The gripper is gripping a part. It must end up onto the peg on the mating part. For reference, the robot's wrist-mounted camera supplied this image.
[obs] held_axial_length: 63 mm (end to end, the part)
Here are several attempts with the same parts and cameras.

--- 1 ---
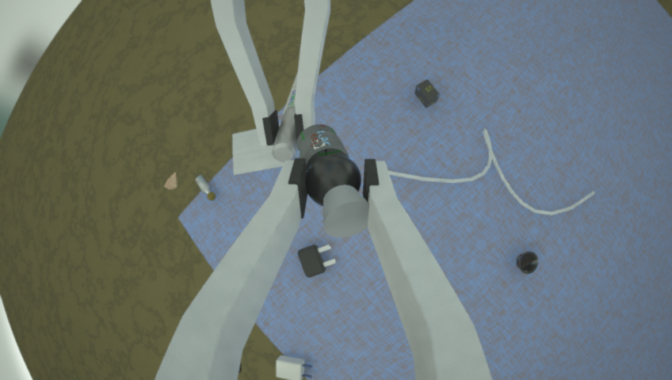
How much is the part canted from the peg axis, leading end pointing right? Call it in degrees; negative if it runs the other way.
-16
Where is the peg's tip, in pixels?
(283, 154)
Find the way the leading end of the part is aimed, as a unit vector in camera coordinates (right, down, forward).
[-0.27, -0.66, 0.70]

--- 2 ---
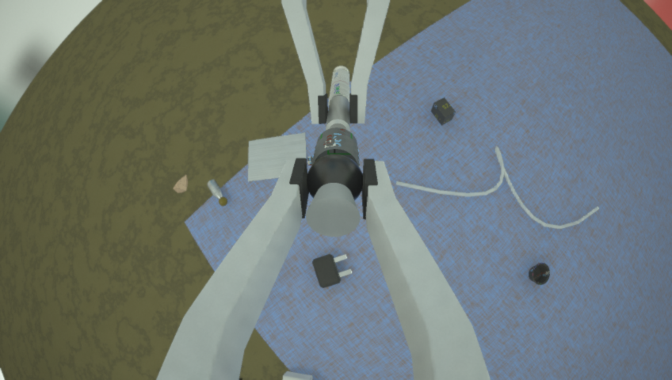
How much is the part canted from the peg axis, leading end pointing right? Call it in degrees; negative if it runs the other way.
0
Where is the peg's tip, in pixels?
(337, 131)
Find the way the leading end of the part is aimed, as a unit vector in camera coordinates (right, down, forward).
[0.03, -0.61, 0.79]

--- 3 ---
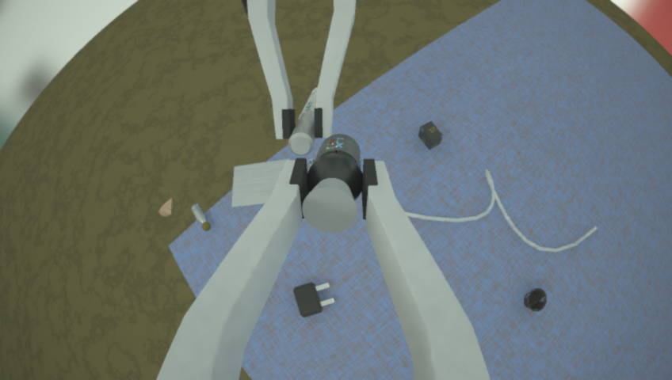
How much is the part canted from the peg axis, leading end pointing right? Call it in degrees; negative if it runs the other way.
3
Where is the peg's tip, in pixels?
(300, 145)
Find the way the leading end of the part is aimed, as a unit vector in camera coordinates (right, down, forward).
[0.08, -0.50, 0.86]
